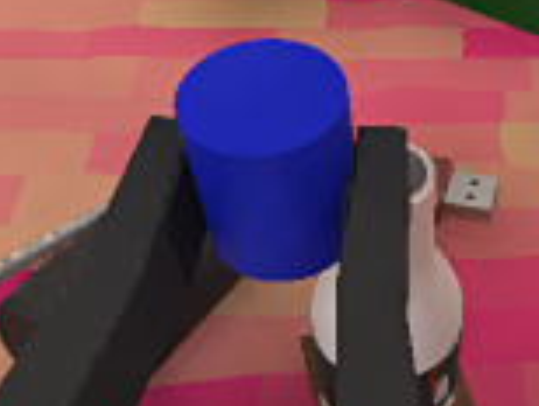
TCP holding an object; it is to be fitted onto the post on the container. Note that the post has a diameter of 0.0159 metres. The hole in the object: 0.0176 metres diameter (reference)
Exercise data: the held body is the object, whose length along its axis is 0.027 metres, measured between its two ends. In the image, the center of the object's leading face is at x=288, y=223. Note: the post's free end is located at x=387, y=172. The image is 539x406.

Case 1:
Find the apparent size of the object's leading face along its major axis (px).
152
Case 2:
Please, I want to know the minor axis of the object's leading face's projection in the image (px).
112
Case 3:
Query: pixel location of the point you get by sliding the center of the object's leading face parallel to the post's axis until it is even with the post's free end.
x=288, y=226
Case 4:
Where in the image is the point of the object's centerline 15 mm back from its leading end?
x=274, y=156
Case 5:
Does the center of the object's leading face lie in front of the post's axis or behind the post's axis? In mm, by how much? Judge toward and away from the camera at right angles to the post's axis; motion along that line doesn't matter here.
10.5 mm in front
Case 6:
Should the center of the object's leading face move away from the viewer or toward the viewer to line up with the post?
away
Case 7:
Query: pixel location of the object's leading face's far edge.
x=287, y=169
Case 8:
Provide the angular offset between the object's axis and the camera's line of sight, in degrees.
40
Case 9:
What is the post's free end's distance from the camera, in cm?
16.7 cm
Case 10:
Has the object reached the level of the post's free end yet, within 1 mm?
yes
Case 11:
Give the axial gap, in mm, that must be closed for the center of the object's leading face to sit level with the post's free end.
0.8 mm
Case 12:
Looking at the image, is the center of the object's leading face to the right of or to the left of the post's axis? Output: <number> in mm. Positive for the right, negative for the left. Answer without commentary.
-15.7
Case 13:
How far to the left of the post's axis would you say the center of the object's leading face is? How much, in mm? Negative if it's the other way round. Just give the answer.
+15.7
